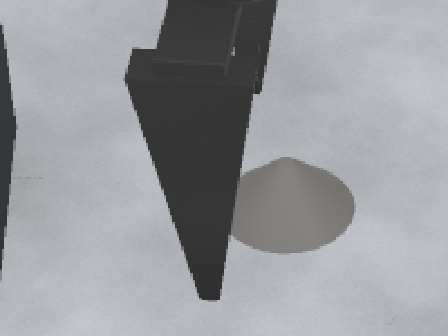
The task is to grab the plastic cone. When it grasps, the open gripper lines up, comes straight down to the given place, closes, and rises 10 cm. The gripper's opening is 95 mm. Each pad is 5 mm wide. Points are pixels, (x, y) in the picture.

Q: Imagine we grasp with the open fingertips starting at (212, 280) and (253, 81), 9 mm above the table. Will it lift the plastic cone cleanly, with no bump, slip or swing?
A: No
